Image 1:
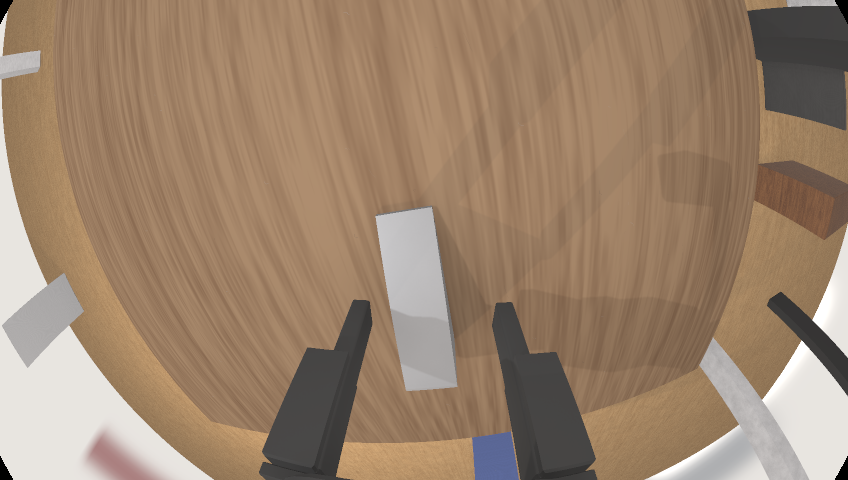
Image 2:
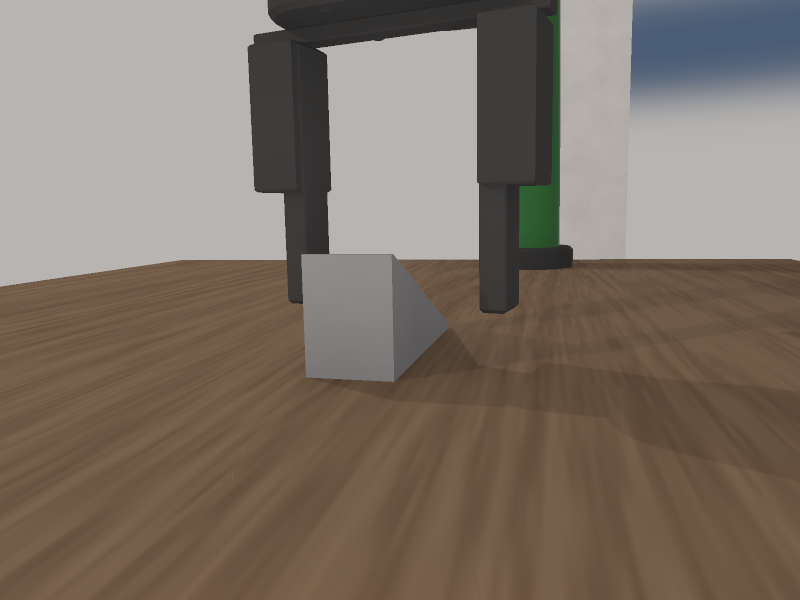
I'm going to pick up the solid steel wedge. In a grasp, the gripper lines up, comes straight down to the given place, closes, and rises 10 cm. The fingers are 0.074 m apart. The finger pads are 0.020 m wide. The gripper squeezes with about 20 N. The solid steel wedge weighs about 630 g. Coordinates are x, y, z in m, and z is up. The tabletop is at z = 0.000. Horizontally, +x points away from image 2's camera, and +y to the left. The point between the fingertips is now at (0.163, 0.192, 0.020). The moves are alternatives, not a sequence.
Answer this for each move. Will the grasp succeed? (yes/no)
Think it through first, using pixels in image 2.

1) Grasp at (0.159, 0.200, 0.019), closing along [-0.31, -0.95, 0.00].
Open fingertips: (295, 306) and (468, 312)
Their height above the table: 0.019 m
Way in: clear.
The fingers overlap it by 0.015 m from their tips.
Width at the pads: 0.033 m
Once gripped, the pads press on it head-on.
Weight: about 630 g
Center of mass: (377, 320), 0.000 m horizontally from the middle of where it's gripped
The pads can hold that.
Answer: yes

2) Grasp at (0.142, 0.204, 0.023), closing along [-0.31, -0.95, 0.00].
Open fingertips: (278, 305) and (462, 310)
Their height above the table: 0.023 m
Way in: clear.
The fingers overlap it by 0.019 m from their tips.
Width at the pads: 0.033 m
Once gripped, the pads press on it head-on.
Weight: about 630 g
Center of mass: (377, 320), 0.018 m horizontally from the middle of where it's gripped
The pads can hold that.
Answer: yes

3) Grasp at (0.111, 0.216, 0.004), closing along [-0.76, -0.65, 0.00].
Open fingertips: (272, 360) and (399, 403)
Their height above the table: 0.004 m
Way in: clear.
The fingers overlap it by 0.040 m from their tips.
They only catch its edge, so the first finger pushes it aside.
Answer: no

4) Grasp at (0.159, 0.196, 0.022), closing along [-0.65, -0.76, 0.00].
Open fingertips: (325, 296) and (464, 310)
Their height above the table: 0.022 m
Way in: clear.
The fingers overlap it by 0.014 m from their tips.
They meet a corner or a slope.
That's too steep for friction to hold.
Answer: no

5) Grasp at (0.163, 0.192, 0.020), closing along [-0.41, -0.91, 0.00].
Open fingertips: (320, 301) and (485, 309)
Their height above the table: 0.020 m
Way in: clear.
The fingers overlap it by 0.012 m from their tips.
Width at the pads: 0.033 m
Once gripped, the pads press on it about 5° from head-on.
Weight: about 630 g
Center of mass: (377, 320), 0.008 m horizontally from the middle of where it's gripped
The pads can hold that.
Answer: yes

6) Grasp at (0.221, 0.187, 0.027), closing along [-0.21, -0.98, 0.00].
Open fingertips: (337, 274) and (484, 274)
Their height above the table: 0.027 m
Way in: clear.
Between the pads: nothing. They close 0.019 m short of it.
Answer: no

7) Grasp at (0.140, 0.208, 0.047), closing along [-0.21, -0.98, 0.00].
Open fingertips: (258, 244) and (452, 243)
Their height above the table: 0.047 m
Way in: clear.
Between the pads: nothing. They close 0.004 m short of it.
Answer: no
